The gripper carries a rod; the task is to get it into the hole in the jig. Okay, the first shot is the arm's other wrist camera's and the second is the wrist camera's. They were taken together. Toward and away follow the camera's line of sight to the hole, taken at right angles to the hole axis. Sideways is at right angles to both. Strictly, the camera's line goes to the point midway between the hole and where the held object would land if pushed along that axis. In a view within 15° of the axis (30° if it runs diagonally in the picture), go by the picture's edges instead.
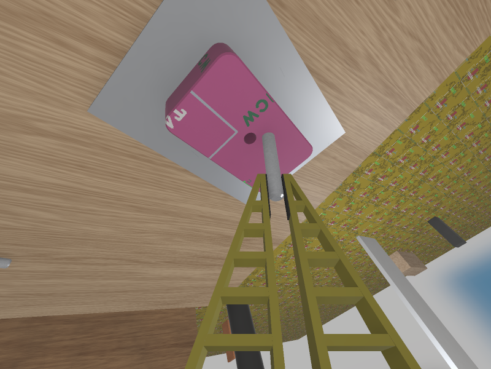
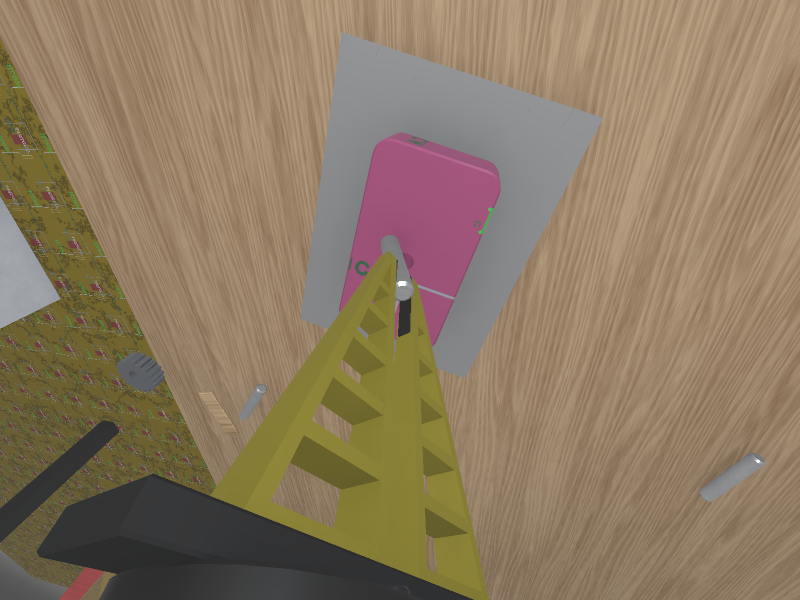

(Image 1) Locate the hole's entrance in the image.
(250, 138)
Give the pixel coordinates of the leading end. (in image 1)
(268, 135)
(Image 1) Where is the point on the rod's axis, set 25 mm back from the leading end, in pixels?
(271, 163)
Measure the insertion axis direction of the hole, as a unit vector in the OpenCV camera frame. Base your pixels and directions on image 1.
[-0.25, -0.66, 0.70]
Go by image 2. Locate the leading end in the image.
(389, 242)
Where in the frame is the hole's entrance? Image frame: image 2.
(405, 261)
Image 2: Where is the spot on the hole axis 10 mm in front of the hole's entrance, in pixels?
(401, 269)
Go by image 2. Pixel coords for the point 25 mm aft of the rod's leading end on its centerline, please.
(395, 263)
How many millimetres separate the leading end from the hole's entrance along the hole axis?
1.2 mm
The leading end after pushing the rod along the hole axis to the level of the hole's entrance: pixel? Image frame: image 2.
(389, 241)
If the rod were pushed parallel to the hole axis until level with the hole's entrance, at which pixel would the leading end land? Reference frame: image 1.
(267, 134)
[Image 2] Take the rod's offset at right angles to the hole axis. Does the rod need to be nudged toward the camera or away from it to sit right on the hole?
Away from it
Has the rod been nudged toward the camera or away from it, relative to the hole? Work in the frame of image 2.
Toward it
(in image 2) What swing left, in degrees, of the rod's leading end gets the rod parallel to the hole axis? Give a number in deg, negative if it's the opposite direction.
-18
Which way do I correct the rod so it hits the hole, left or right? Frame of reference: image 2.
right
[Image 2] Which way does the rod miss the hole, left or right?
left
